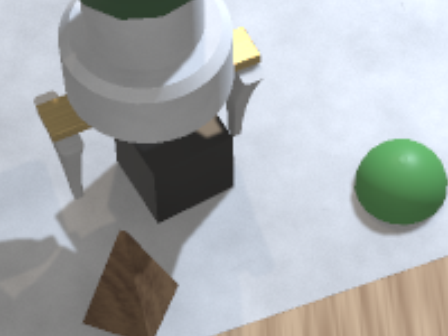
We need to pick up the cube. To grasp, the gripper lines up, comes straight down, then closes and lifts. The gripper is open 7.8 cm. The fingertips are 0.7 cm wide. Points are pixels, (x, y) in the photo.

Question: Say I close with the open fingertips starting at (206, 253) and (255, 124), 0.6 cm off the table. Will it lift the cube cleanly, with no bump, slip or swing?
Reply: No.
